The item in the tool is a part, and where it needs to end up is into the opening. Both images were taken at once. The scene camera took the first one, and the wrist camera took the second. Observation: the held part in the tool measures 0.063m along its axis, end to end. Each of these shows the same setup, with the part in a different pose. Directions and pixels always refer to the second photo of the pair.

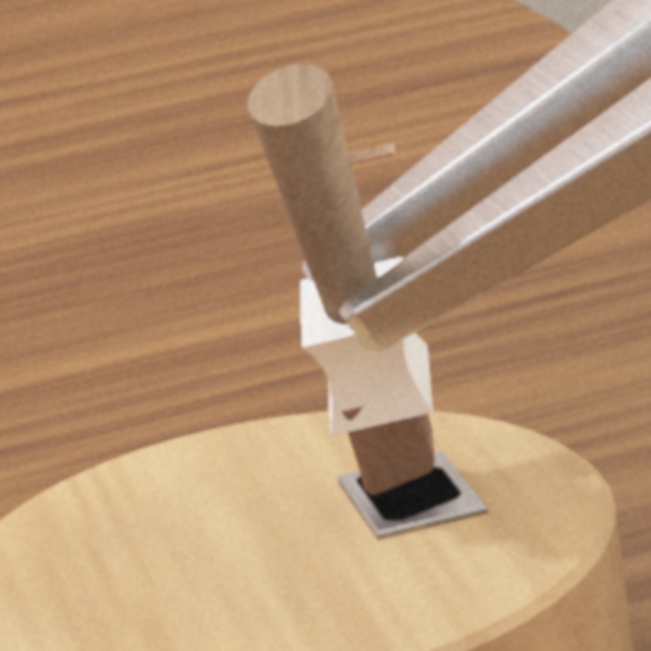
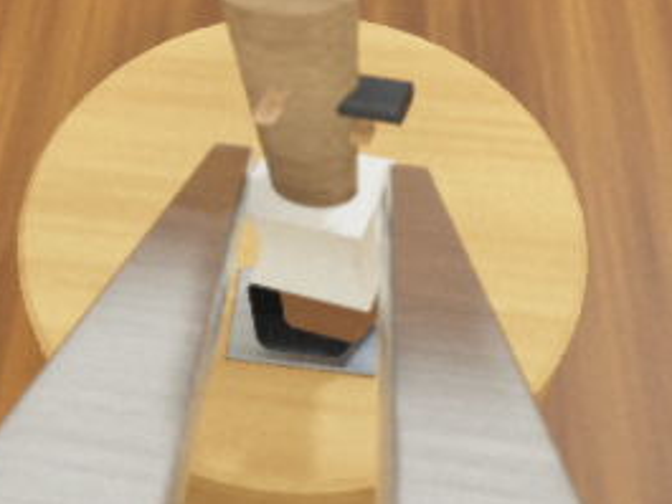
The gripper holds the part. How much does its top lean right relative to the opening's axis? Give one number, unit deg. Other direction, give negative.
-8

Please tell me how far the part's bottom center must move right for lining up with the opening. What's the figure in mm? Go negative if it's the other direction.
-4.4

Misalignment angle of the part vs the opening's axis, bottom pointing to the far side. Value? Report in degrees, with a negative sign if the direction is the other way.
-9

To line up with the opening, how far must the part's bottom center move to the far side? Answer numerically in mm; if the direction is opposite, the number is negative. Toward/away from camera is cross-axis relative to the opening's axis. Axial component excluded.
0.2

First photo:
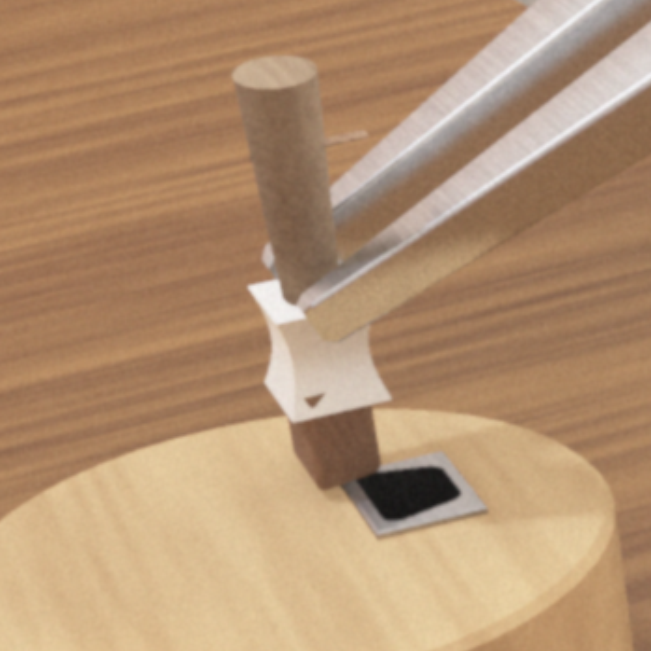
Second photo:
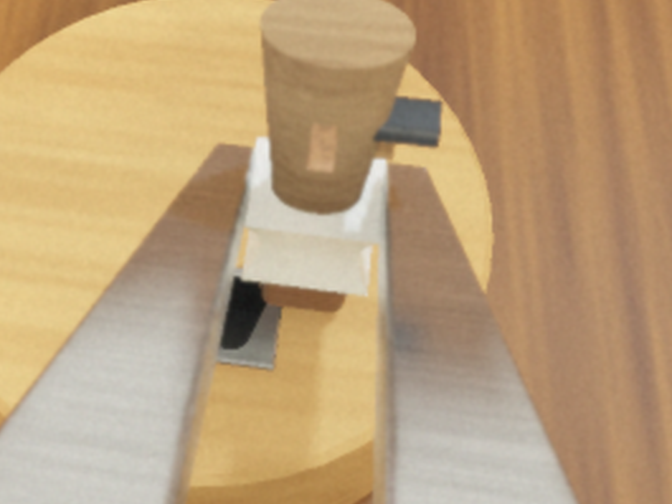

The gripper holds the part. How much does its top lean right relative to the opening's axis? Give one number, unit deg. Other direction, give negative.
0

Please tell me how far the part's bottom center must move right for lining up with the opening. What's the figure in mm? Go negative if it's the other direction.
-15.8

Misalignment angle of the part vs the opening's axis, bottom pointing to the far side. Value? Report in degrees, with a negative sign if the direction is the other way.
0

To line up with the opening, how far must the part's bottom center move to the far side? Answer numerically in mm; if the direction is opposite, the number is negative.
-5.8

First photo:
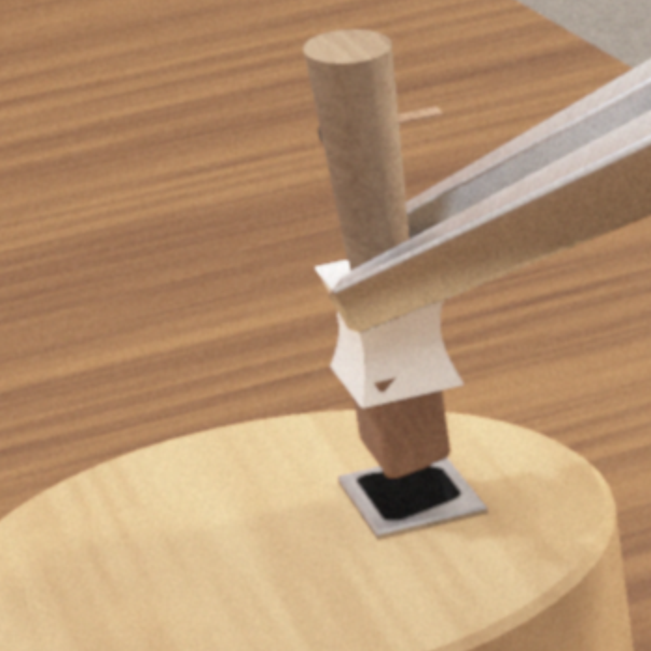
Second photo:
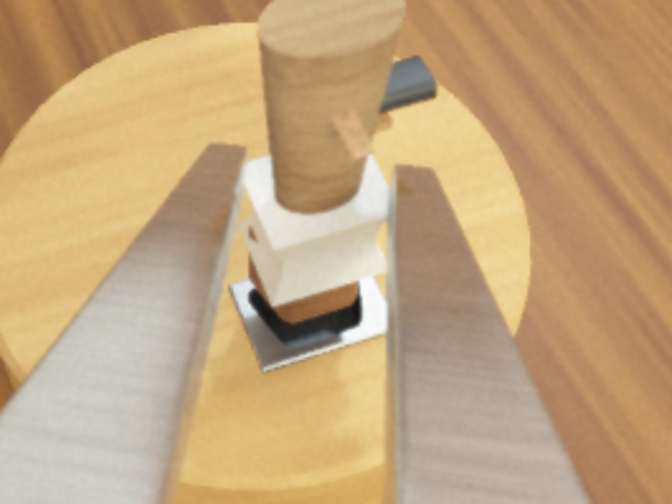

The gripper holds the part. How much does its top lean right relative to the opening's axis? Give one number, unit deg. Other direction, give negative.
0

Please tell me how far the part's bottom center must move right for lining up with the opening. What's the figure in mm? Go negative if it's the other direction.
0.7

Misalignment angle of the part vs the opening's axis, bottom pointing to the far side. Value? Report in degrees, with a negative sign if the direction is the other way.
0

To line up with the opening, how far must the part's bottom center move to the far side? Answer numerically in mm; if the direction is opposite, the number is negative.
0.6
